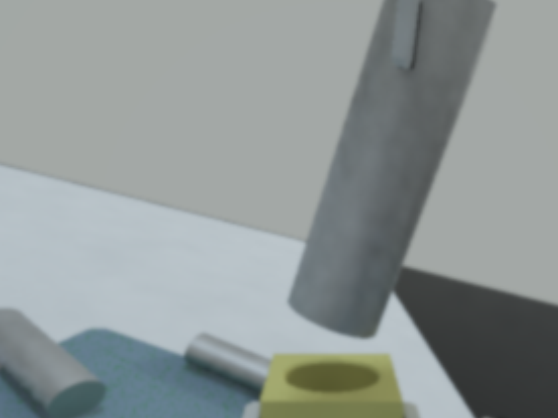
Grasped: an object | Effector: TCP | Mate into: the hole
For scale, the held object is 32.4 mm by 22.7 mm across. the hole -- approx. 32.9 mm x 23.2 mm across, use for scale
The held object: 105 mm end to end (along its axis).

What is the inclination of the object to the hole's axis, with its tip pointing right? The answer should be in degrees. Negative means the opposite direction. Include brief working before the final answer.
Tip at (331, 316)
50 mm back along its center line: (380, 176)
If it were straight, that would be at (331, 167)
The difference has a component of 48.2 px right
At about 3.16 px/mm, that's 48.2 / 3.16 = 15.3 mm
Its tail end leans asin(15.3 / 50) = 18° that way, so its tip points left
So: -18
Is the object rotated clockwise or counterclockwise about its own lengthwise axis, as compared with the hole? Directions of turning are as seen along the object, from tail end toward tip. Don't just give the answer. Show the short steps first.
Across its tip, its midline runs from (289, 298) to (375, 335)
Matched to the hole, that would run from (286, 302) to (376, 329)
So it's rolled about 16° clockwise
So: clockwise
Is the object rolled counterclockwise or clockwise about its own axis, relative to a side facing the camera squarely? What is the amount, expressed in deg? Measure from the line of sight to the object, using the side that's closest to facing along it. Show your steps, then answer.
Across its tip, its midline runs from (289, 298) to (375, 335)
Square to the camera, that would run from (287, 300) to (376, 332)
So it's rolled about 9° clockwise
So: clockwise, 9 deg
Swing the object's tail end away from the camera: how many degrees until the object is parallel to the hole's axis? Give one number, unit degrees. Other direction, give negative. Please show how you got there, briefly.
If it were straight, the object would be seen about 70° from end-on
It's seen about 67° from end-on
Its tail end leans 70 - 67 = 3° toward the camera, so its tip points away from the camera
So: 3
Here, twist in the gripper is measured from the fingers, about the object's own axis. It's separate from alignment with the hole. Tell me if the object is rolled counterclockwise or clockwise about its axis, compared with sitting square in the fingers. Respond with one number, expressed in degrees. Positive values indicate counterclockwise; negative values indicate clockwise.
9
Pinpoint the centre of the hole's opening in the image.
(331, 374)
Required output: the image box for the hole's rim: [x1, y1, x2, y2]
[284, 359, 379, 390]
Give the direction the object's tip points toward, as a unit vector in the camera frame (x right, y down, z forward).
[-0.31, 0.92, 0.24]
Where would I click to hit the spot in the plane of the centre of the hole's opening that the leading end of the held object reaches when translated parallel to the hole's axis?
(331, 374)
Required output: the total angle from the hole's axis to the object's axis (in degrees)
18 deg
